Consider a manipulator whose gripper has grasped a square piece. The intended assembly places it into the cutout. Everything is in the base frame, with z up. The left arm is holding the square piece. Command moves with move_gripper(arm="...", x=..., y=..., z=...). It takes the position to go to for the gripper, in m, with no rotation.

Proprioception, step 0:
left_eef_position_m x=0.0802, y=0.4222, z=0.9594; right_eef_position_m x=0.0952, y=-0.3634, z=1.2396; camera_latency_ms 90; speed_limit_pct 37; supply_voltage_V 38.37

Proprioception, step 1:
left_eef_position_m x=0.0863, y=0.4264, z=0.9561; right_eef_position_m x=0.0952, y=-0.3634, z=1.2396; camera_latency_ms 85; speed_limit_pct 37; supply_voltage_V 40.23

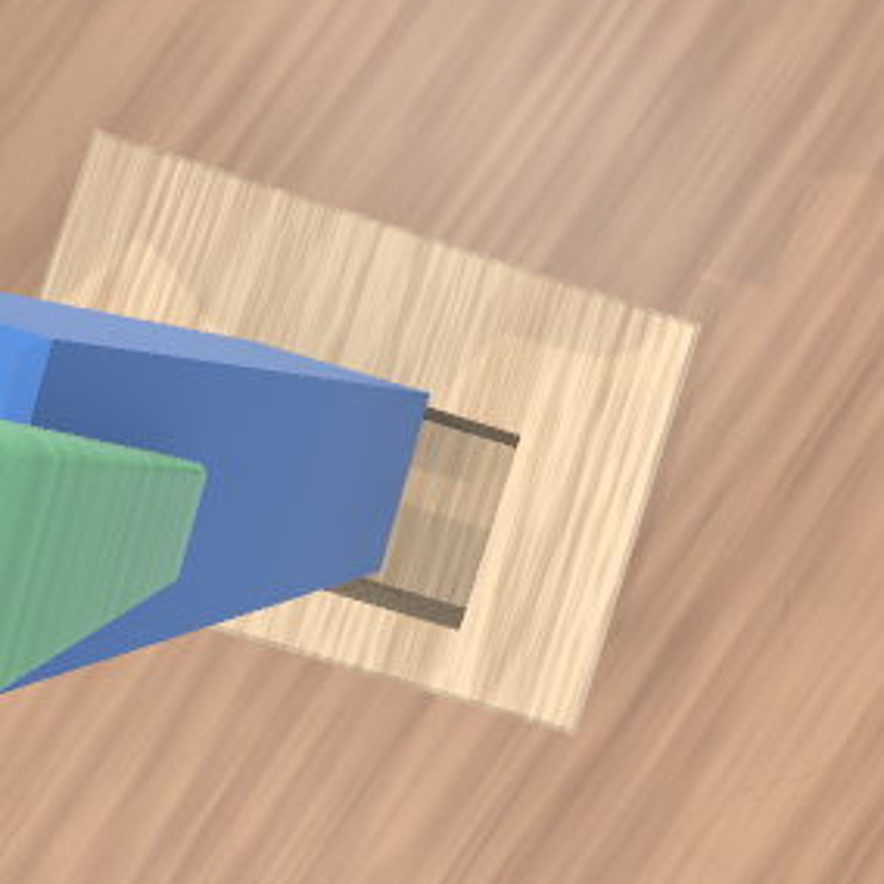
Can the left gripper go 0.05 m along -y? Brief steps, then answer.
Now at x=0.0863, y=0.4264, z=0.9561
Move by x=0.0000, y=-0.0500, z=0.0000
x: 0.0863 + 0.0000 = 0.0863
y: 0.4264 - 0.0500 = 0.3764
z: 0.9561 + 0.0000 = 0.9561
Final answer: move_gripper(arm="left", x=0.0863, y=0.3764, z=0.9561)
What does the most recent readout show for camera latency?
85 ms
